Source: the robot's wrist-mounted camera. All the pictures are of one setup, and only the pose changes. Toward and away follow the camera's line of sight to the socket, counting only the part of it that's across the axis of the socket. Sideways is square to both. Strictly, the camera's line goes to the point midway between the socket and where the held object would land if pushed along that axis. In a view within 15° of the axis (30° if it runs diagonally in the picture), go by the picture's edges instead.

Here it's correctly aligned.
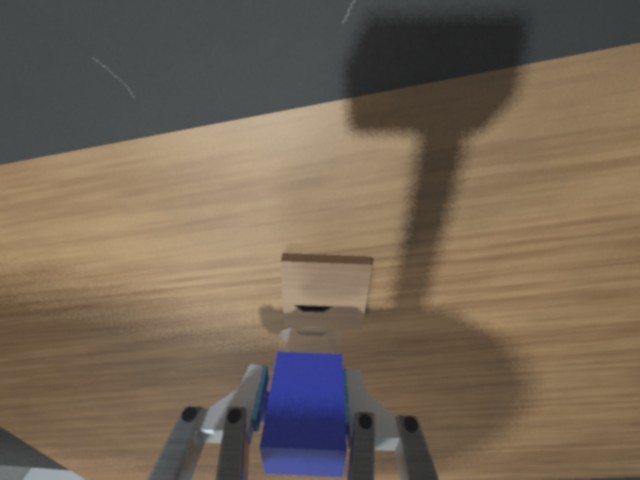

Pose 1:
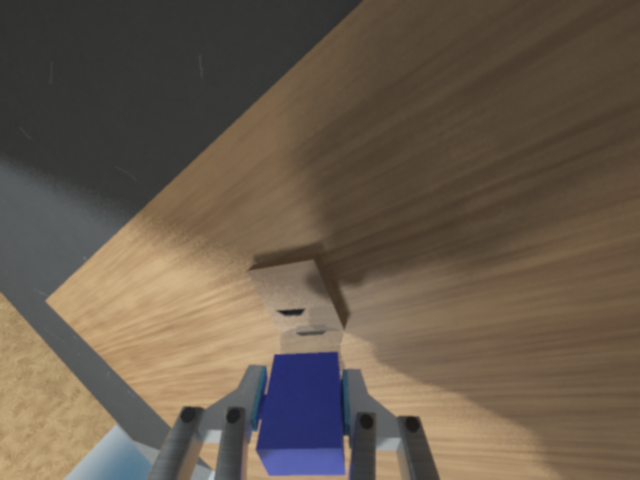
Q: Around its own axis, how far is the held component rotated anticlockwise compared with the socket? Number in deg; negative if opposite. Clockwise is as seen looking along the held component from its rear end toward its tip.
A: -17
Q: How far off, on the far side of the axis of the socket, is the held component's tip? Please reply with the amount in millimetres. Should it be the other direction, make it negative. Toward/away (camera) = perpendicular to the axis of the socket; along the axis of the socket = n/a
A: -13
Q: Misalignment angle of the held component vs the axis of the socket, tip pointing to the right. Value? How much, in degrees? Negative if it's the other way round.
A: -18
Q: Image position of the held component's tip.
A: (311, 326)
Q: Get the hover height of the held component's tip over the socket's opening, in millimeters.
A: 12

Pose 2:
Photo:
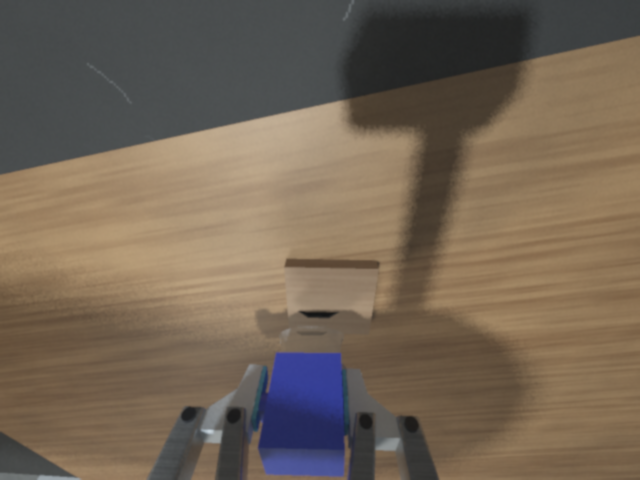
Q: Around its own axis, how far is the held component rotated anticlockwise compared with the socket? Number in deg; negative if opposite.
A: 2
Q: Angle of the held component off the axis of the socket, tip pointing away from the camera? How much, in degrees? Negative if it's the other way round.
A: 0
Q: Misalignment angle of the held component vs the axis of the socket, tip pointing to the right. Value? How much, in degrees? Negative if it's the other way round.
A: 0
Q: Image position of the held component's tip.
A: (312, 326)
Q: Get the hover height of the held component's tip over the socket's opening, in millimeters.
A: 8

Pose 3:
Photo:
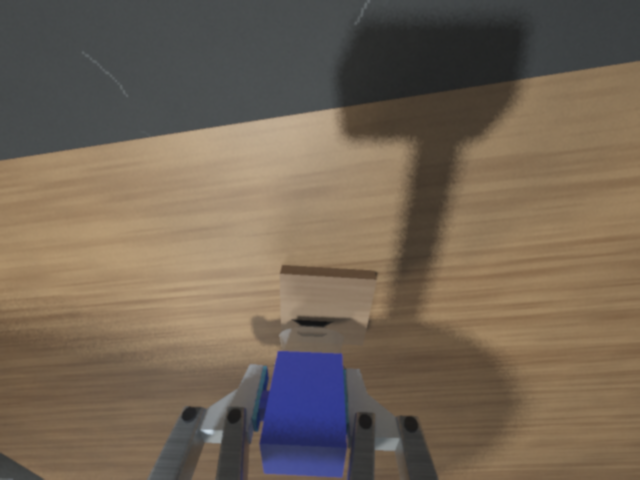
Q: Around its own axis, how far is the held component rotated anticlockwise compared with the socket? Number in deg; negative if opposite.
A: 2
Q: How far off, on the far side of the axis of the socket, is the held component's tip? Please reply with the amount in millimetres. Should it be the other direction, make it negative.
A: 0
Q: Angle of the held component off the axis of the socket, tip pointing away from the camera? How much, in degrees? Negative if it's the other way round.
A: 1
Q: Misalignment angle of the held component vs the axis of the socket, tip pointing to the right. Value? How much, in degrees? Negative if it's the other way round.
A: 0
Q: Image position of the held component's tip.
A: (312, 327)
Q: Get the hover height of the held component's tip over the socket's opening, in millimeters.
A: 3

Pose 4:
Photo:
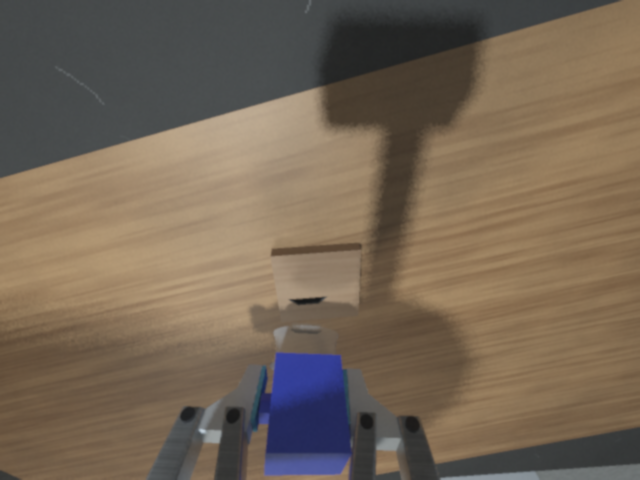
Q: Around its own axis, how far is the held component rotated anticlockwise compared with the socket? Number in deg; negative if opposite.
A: -10
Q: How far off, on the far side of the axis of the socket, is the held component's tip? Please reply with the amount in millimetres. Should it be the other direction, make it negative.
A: 1
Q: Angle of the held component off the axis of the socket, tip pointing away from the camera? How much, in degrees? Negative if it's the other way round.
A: -4
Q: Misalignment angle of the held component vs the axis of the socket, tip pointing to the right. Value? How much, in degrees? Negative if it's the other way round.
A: 1
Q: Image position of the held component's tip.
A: (306, 324)
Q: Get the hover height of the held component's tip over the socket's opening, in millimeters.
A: 14

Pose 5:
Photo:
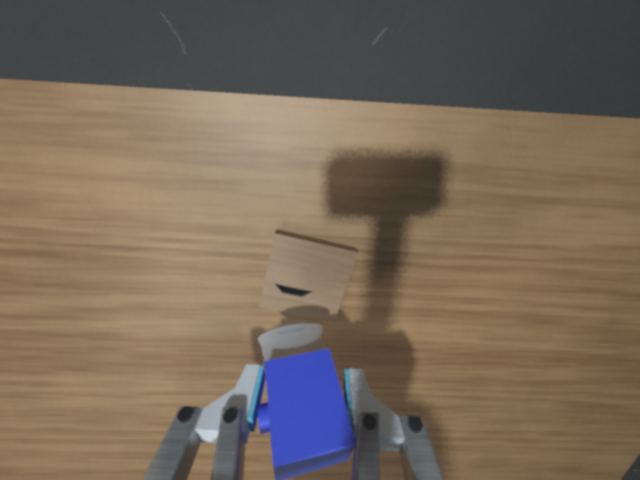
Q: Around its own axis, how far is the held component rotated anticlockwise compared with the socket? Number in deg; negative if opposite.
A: 13
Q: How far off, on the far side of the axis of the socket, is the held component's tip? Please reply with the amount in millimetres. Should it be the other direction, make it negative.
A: 6
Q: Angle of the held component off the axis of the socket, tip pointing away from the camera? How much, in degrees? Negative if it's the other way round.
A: -16
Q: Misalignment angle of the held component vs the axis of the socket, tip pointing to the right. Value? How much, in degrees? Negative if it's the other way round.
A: -15
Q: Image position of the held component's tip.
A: (289, 323)
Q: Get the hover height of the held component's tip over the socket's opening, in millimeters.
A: 19

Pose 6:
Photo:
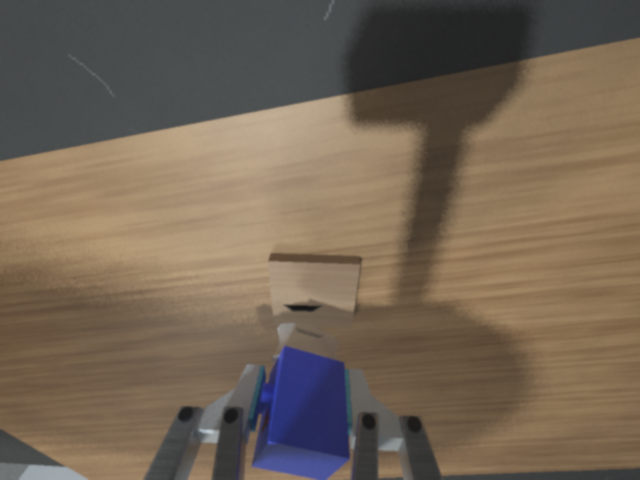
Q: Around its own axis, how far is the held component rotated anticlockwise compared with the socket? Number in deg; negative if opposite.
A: -21
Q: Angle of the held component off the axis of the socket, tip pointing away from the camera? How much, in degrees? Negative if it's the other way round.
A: 1
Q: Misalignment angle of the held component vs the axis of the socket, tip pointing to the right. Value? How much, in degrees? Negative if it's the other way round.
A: 0
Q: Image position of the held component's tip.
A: (309, 326)
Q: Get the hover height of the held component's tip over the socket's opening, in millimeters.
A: 12

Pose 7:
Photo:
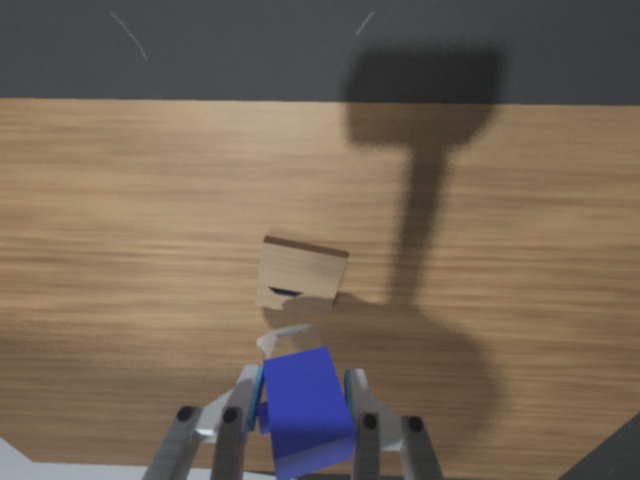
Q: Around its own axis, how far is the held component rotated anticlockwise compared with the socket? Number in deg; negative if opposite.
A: 10
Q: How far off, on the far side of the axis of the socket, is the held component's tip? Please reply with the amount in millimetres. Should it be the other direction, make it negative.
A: 0
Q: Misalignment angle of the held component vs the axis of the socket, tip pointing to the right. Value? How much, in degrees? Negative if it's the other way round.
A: -17
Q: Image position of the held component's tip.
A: (287, 326)
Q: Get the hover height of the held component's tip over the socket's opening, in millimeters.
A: 22
